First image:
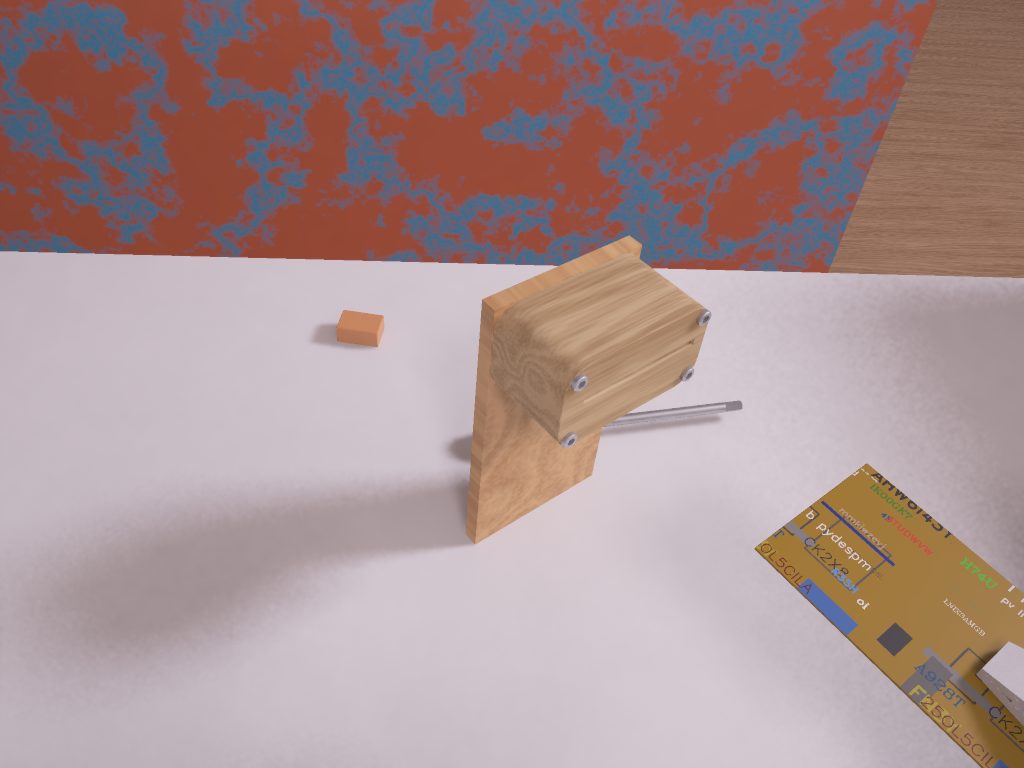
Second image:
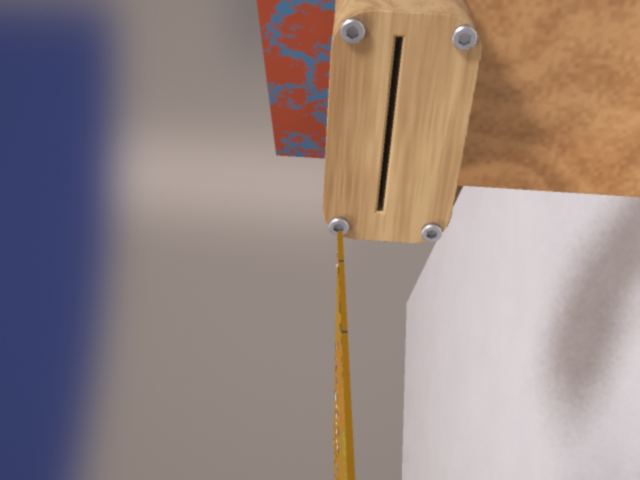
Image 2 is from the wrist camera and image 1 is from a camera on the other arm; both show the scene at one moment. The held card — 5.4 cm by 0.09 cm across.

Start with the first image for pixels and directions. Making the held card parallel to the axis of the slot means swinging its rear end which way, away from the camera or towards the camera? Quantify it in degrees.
towards, 2.5°
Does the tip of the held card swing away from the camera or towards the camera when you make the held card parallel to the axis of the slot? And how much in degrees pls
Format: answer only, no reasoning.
away, 2.5°
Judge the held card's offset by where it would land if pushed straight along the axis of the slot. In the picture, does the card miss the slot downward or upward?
It misses upward in the picture.
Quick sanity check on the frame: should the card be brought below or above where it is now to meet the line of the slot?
Below
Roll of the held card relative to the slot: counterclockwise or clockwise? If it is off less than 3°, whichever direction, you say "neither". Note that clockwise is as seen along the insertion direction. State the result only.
neither
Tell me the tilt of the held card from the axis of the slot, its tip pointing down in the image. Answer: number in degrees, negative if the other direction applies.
-2.2
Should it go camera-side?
No.
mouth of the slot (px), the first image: (641, 370)
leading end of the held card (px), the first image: (812, 504)
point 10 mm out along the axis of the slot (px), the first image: (660, 386)
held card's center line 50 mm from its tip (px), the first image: (950, 626)
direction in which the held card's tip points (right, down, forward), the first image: [-0.61, -0.63, 0.48]
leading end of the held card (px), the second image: (337, 343)
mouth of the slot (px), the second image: (389, 132)
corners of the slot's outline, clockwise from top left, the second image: (395, 38), (403, 39), (383, 211), (377, 211)
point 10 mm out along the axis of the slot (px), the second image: (390, 148)
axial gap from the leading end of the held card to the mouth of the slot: 80.8 mm
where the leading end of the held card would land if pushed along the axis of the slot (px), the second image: (347, 151)
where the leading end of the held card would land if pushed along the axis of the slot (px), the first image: (632, 354)
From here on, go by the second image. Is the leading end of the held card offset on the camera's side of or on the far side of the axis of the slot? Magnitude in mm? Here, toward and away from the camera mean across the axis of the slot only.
far side, 6.2 mm
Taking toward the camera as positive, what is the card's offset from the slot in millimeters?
-6.2 mm
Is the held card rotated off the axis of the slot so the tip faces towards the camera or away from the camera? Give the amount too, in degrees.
towards, 0.2°
